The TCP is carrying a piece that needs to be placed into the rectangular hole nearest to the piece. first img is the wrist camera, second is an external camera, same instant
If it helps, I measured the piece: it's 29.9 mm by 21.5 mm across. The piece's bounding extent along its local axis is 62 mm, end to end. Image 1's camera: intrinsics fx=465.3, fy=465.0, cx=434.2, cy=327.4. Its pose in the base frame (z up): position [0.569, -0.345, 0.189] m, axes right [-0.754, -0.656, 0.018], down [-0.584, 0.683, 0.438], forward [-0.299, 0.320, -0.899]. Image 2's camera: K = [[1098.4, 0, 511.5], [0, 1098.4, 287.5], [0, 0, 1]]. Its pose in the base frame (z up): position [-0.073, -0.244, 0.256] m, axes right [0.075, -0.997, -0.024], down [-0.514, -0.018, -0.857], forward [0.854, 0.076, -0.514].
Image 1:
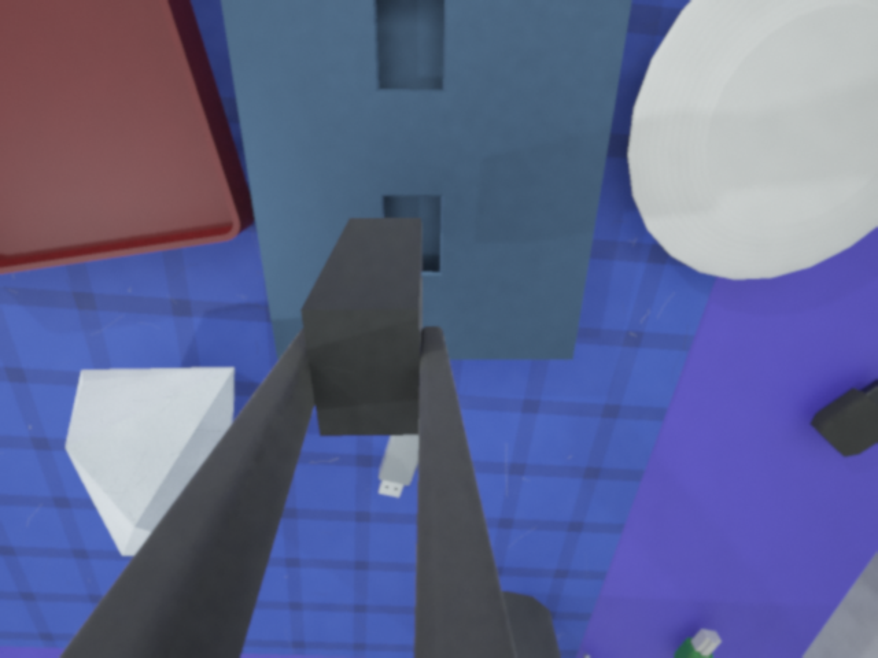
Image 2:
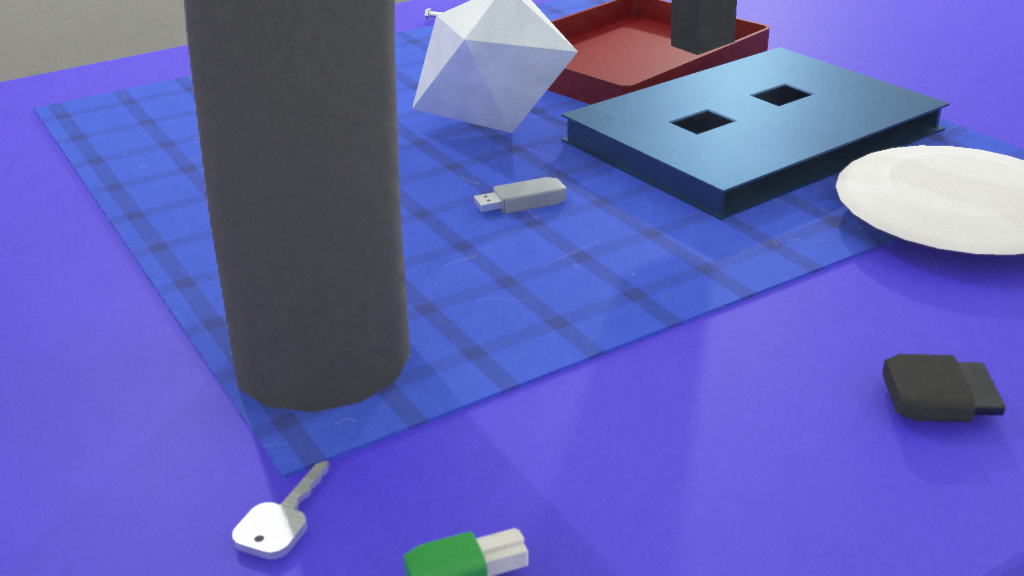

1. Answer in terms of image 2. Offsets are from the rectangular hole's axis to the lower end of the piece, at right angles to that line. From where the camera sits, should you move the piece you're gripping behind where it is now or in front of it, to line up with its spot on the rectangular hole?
In front
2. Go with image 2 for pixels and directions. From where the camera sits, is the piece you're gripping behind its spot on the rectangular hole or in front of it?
Behind
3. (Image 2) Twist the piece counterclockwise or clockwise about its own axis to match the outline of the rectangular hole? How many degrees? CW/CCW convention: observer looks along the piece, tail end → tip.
Clockwise, 1°
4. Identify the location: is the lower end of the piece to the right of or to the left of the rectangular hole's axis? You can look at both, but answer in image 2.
Left
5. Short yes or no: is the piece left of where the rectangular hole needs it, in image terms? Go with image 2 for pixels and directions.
Yes
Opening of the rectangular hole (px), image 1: (412, 236)
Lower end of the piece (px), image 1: (387, 265)
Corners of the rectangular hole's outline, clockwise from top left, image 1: (382, 196), (441, 197), (440, 273), (385, 272)
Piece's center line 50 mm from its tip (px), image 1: (371, 346)
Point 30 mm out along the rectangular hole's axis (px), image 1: (410, 258)
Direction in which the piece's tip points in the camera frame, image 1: [-0.02, -0.48, 0.88]
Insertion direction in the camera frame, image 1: [-0.02, -0.44, 0.90]
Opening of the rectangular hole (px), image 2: (702, 121)
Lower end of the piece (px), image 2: (702, 43)
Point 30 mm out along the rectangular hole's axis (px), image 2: (706, 72)
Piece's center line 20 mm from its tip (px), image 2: (704, 9)
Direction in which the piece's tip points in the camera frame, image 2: [0.06, 0.84, 0.54]
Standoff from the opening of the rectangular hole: 44.9 mm
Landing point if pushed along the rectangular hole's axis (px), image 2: (697, 116)
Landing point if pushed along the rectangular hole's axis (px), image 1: (395, 229)
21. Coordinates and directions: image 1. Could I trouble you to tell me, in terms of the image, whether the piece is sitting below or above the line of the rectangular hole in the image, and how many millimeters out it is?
Above, 2.7 mm
